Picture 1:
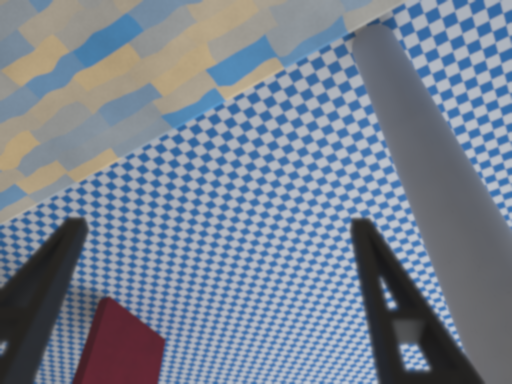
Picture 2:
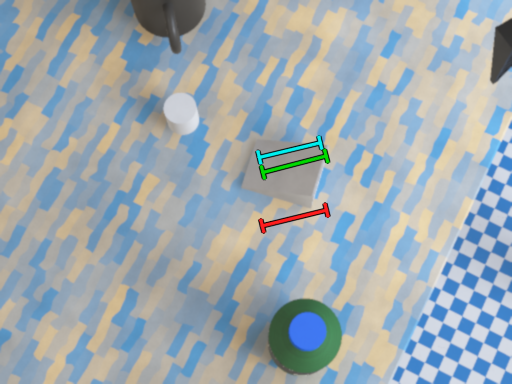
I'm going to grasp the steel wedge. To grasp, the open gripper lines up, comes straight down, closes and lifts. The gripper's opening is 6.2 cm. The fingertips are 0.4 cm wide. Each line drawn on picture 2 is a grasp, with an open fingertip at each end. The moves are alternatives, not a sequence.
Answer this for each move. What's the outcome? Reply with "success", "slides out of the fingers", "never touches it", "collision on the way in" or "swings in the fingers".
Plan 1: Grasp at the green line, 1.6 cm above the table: collision on the way in
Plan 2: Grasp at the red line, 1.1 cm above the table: never touches it
